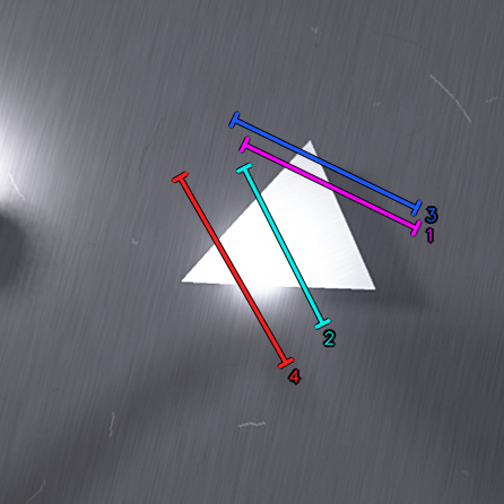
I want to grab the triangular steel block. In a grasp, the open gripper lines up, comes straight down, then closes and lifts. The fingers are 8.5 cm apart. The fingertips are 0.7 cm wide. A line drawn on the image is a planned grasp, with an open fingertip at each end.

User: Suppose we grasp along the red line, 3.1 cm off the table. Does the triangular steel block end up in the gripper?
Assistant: No.
